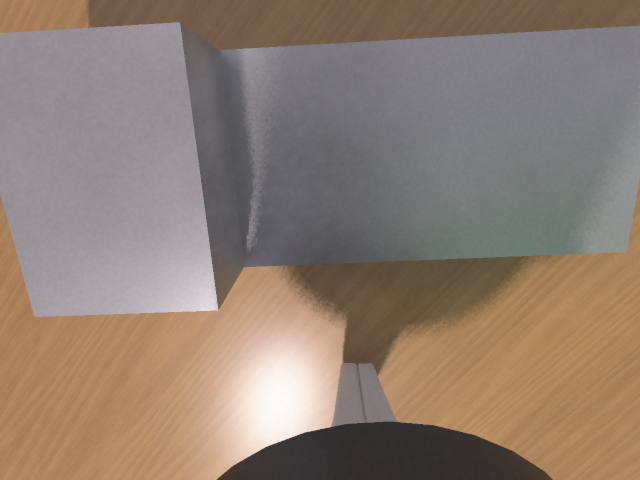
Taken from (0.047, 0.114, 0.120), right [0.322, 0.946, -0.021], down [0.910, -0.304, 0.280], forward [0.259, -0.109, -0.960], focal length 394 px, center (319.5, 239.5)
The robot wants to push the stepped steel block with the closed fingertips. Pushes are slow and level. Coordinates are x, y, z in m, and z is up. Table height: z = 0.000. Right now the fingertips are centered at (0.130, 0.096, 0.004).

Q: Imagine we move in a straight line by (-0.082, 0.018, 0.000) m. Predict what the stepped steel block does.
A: It slides, and turns counterclockwise by about 25° (seen from above).
